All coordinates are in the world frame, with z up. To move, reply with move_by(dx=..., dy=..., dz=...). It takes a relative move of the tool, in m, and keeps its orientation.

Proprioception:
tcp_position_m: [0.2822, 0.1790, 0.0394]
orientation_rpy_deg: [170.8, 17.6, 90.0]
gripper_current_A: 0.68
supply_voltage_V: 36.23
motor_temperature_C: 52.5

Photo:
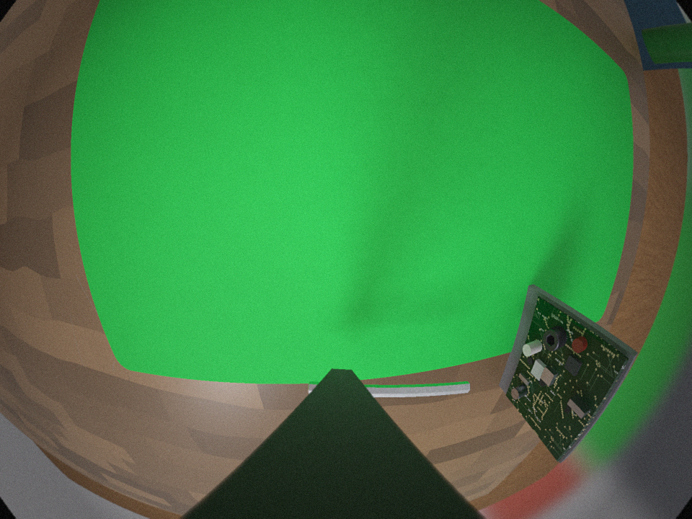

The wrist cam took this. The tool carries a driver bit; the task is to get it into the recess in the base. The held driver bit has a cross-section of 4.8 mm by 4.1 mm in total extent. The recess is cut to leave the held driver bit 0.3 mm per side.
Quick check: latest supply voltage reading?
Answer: 36.23 V

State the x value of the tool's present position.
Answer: 0.2822
